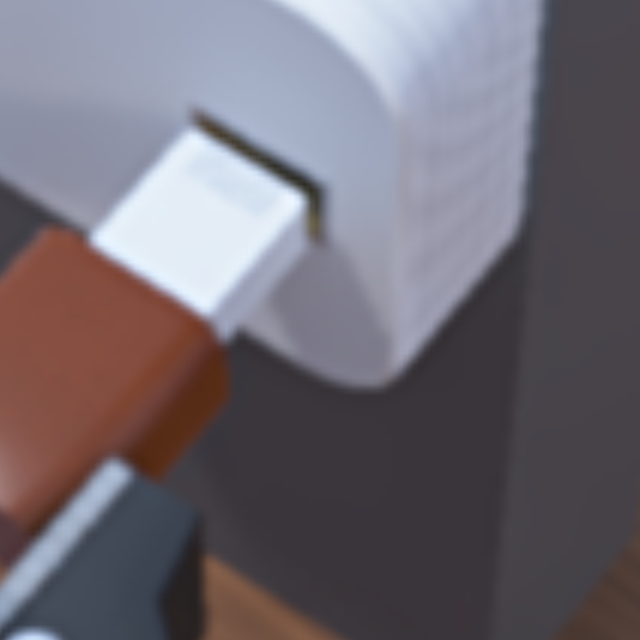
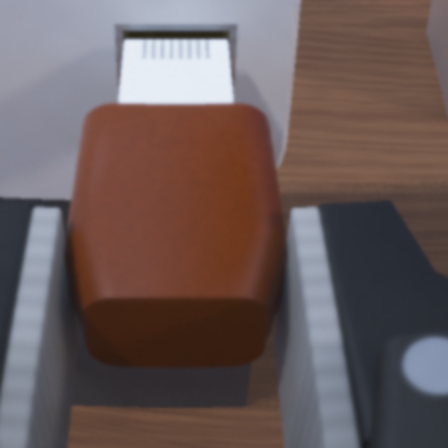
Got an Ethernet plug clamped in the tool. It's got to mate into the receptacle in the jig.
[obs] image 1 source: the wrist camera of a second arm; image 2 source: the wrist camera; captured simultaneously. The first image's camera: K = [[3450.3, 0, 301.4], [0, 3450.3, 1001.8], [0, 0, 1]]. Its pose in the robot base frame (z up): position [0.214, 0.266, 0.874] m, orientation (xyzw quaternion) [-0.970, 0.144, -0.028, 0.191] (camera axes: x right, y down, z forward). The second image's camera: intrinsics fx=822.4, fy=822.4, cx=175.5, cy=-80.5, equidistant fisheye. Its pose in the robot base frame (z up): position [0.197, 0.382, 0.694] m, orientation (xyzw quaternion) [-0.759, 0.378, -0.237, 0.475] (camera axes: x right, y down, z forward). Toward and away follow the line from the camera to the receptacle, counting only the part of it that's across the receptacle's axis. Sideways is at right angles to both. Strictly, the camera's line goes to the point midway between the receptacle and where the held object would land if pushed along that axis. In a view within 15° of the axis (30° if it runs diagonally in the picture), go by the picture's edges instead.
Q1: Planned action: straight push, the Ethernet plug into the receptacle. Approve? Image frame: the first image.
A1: Yes. It's lined up and straight, so slide it straight in.
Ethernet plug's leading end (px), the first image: [250, 186]
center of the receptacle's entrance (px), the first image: [259, 176]
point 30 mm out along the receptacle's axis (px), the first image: [35, 431]
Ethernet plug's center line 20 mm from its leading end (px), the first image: [102, 355]
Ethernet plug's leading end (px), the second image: [176, 62]
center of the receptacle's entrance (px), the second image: [176, 56]
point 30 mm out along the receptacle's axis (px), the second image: [176, 251]
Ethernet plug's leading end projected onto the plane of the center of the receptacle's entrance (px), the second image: [176, 56]
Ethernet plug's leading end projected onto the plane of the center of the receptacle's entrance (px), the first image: [259, 176]

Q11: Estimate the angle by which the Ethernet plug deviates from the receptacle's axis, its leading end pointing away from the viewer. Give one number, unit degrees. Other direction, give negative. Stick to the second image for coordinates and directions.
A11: 0

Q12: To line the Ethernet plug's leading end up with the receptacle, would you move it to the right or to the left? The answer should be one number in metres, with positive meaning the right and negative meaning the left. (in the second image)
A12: 0.0000
